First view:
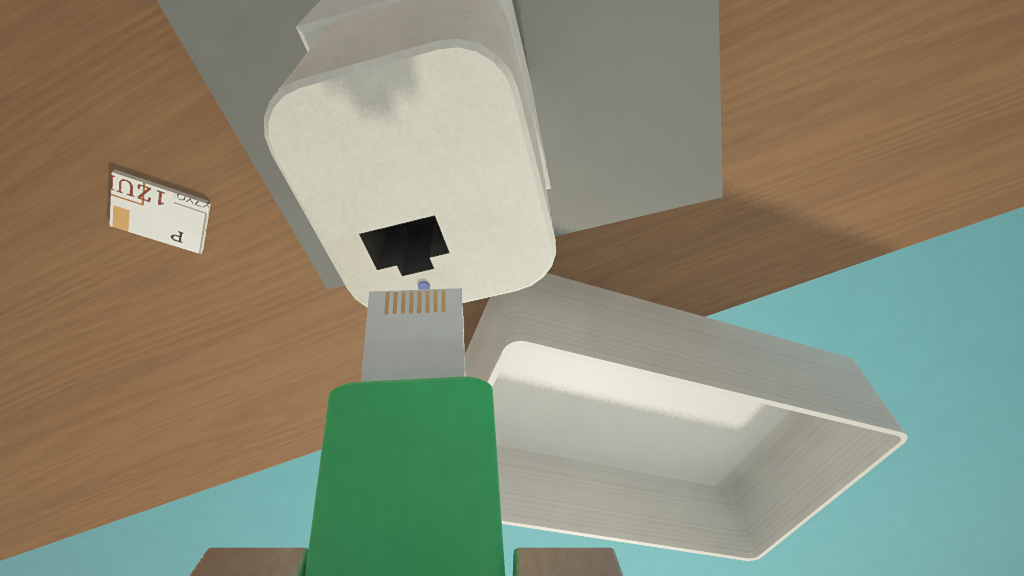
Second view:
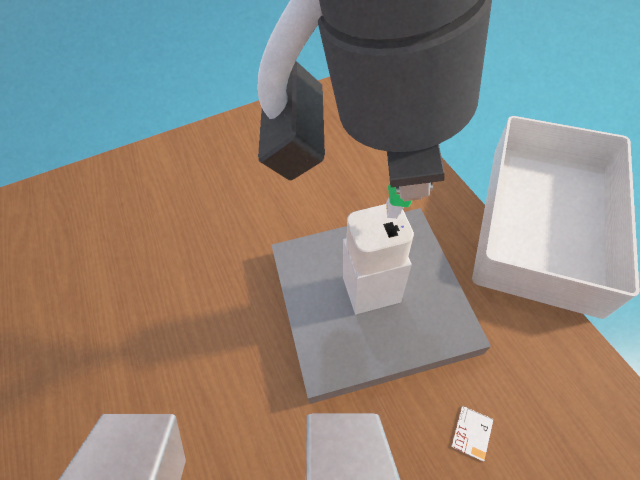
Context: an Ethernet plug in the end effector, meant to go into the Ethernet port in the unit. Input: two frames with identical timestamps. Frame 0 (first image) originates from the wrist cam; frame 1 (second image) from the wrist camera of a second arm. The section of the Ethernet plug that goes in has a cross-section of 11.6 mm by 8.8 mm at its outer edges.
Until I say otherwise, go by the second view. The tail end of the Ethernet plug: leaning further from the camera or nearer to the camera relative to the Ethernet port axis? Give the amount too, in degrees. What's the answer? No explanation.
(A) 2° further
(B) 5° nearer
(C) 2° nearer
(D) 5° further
D
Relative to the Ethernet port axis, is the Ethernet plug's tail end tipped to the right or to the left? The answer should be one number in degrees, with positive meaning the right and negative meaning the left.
11
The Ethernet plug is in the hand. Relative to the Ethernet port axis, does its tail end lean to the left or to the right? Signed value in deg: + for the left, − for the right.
-11
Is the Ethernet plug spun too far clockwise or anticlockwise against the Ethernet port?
clockwise
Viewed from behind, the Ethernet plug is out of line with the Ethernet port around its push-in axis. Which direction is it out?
Clockwise
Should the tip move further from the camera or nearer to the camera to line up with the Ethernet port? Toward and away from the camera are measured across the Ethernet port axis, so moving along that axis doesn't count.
nearer
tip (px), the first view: (418, 304)
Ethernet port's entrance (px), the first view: (405, 243)
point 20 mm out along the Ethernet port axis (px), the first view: (388, 331)
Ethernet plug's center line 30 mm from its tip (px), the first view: (412, 540)
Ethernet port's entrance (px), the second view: (390, 229)
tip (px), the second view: (391, 211)
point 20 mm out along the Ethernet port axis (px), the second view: (393, 211)
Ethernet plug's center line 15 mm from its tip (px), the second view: (398, 196)
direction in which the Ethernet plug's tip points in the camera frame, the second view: [-0.16, 0.57, 0.80]
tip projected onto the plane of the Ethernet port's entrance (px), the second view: (388, 225)
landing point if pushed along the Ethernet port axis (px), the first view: (427, 238)
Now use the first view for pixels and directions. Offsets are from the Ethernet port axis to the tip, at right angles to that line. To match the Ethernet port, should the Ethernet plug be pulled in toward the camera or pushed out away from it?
Pushed out
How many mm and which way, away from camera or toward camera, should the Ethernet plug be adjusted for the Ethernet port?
2 mm away from the camera.
